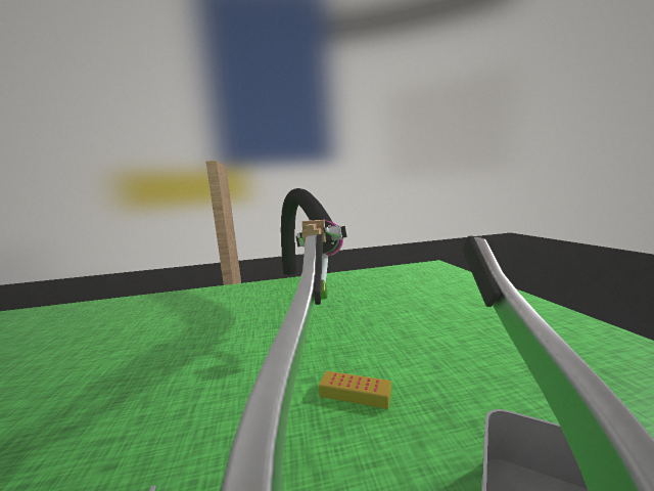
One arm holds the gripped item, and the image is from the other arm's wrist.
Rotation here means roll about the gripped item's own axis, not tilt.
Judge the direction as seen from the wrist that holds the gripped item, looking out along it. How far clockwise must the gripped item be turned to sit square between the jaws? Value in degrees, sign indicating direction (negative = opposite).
8
